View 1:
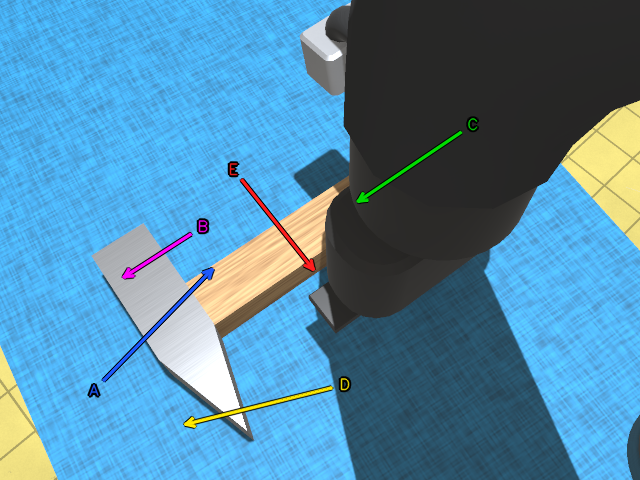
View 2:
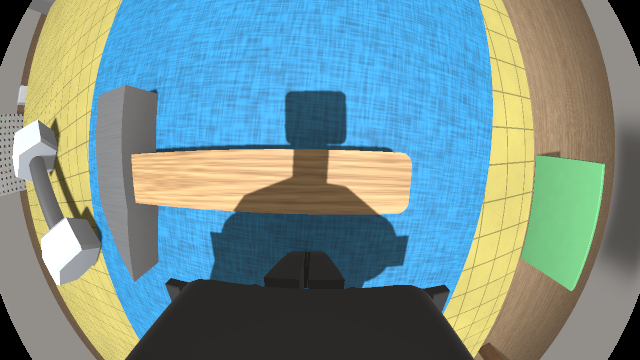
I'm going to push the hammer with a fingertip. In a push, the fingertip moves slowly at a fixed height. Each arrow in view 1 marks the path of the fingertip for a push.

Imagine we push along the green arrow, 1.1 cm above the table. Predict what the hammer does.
It slides along with almost no turn.

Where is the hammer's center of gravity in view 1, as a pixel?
(183, 313)
